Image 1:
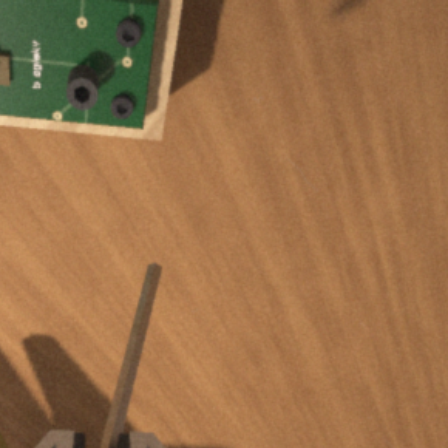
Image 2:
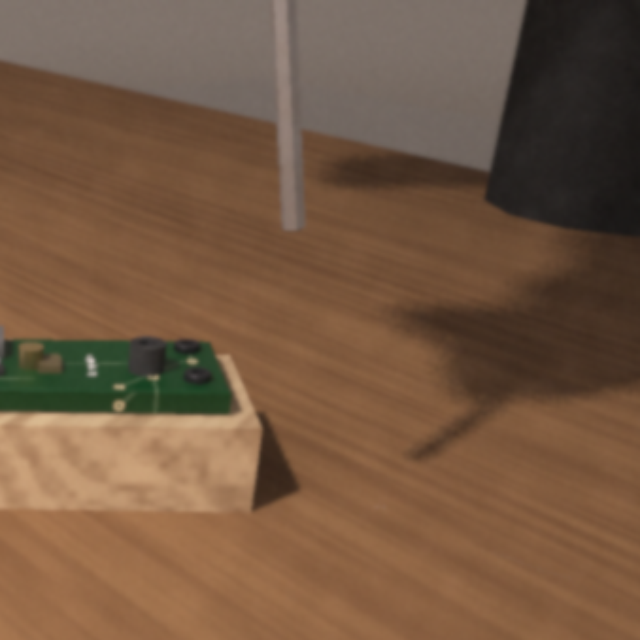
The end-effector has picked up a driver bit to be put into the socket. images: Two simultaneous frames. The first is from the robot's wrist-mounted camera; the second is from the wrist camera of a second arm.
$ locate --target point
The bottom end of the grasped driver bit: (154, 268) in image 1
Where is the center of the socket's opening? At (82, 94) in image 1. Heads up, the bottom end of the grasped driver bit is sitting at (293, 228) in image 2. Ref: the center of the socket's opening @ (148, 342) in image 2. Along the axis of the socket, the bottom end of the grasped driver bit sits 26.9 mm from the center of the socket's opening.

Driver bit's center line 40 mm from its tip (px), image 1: (119, 408)
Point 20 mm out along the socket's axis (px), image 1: (76, 151)
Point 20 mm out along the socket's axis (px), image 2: (157, 233)
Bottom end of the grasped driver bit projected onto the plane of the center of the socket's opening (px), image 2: (271, 389)
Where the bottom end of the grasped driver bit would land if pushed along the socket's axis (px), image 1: (154, 191)

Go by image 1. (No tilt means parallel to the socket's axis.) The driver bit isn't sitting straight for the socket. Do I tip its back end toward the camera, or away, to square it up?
Away

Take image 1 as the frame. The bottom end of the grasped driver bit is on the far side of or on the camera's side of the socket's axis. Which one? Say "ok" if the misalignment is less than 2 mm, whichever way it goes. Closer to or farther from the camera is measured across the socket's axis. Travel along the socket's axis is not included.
Far side

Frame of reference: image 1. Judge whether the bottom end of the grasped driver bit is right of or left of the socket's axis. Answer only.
Right

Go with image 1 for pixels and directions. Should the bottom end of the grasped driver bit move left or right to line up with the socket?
Left

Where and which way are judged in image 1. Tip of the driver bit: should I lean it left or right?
Left.

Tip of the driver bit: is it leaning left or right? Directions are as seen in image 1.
Right.
